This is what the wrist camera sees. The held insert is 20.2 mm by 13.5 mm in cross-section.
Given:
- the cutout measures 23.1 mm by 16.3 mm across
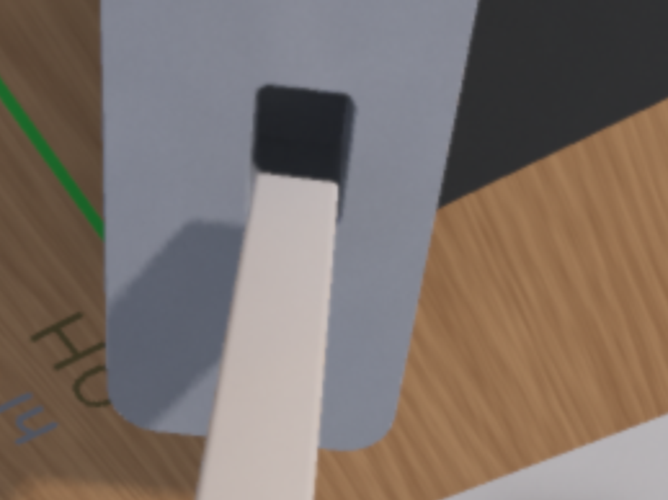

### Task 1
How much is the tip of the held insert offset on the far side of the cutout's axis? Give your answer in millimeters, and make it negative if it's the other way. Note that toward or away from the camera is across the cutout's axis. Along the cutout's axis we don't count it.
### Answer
7.0
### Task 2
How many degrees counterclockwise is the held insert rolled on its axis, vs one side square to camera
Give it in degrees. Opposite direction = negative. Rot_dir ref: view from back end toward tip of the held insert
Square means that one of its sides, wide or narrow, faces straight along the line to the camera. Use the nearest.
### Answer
1
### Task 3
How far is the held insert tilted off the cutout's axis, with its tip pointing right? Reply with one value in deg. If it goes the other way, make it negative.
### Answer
1
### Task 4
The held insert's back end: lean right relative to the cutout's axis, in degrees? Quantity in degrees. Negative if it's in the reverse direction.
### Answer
-1
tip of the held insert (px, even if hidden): [291, 233]
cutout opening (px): [298, 159]
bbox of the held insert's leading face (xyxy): [253, 176, 331, 286]
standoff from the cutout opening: 11.7 mm
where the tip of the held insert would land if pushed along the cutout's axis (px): [293, 199]
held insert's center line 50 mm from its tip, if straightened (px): [275, 417]
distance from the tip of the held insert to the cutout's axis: 7.0 mm
